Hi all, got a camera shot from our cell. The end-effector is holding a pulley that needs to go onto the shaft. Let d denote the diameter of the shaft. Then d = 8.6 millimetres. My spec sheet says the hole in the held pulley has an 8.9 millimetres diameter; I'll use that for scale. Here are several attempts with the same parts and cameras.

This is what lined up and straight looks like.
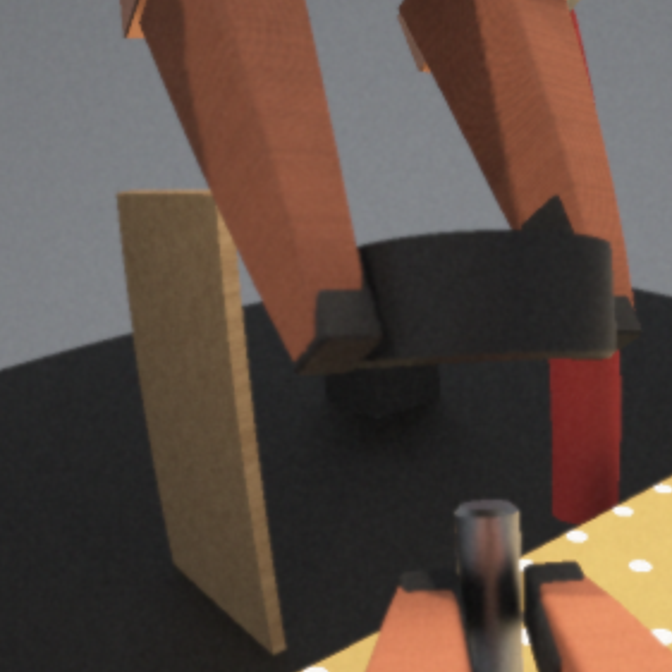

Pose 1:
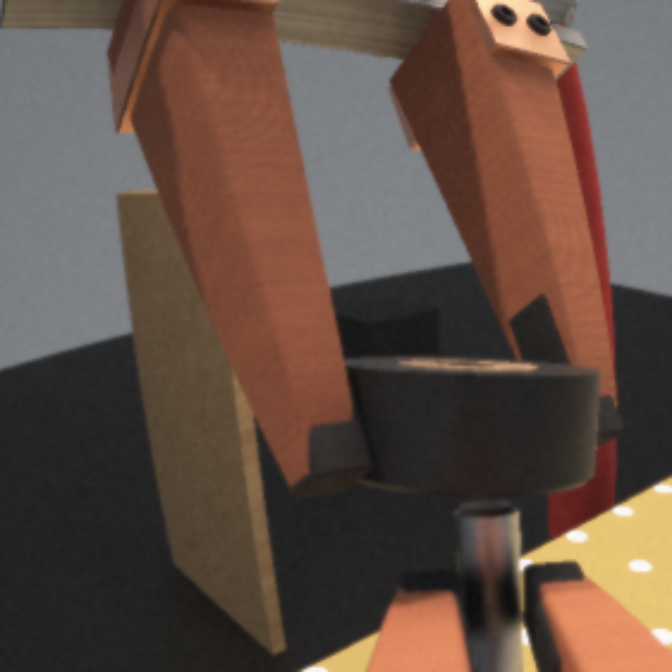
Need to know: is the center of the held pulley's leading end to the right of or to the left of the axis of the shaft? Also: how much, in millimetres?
left, 2.7 mm

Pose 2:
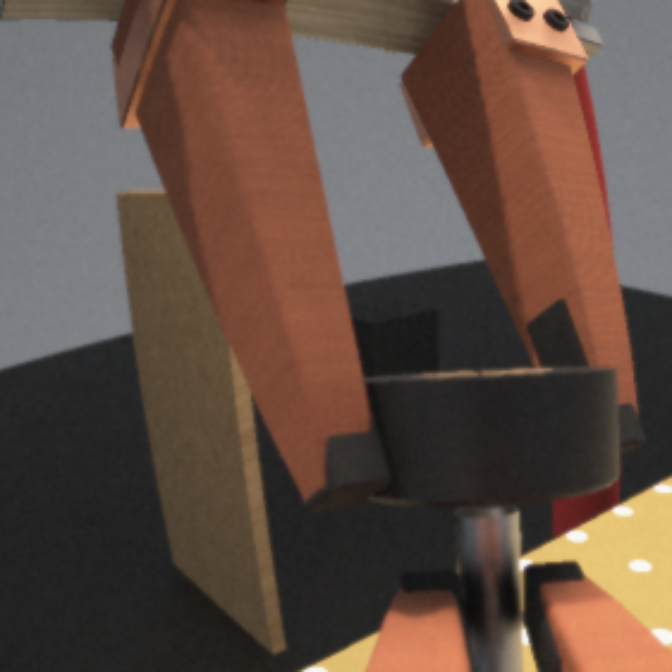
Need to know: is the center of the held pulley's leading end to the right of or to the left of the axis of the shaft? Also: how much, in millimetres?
0.0 mm

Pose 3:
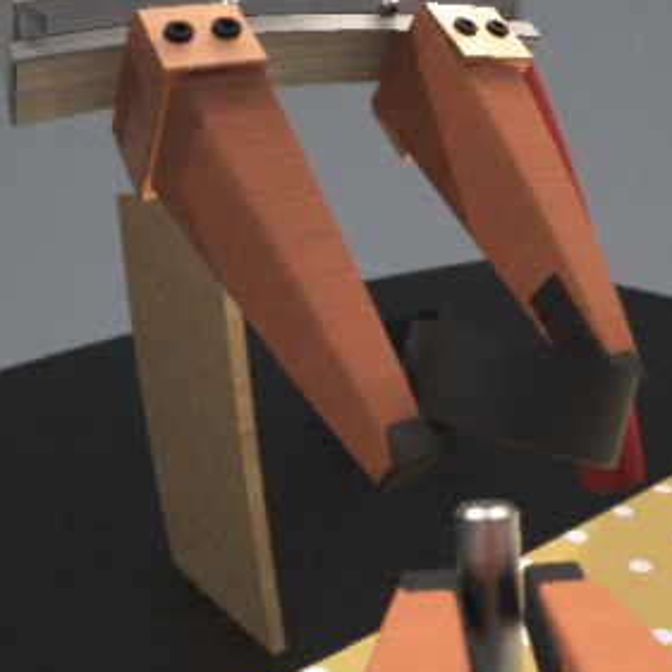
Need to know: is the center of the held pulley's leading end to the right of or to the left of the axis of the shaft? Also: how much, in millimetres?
right, 2.8 mm

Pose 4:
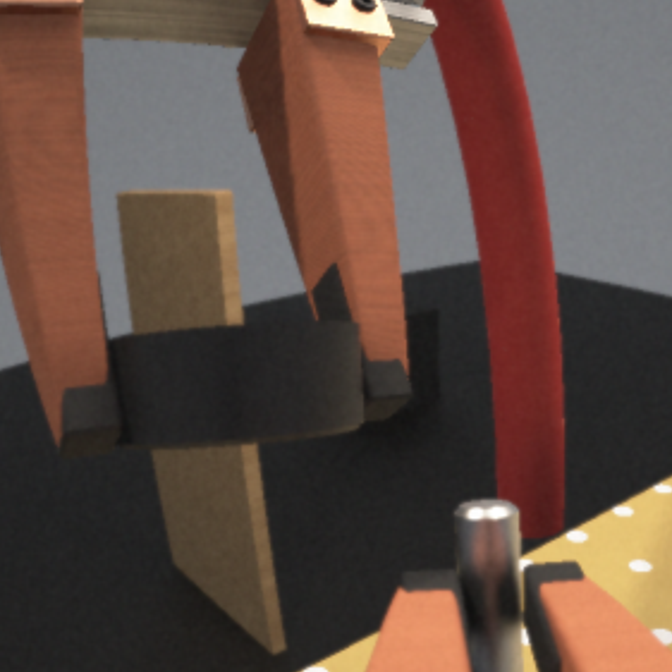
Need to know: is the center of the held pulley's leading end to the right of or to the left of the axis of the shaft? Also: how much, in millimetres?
left, 33.0 mm
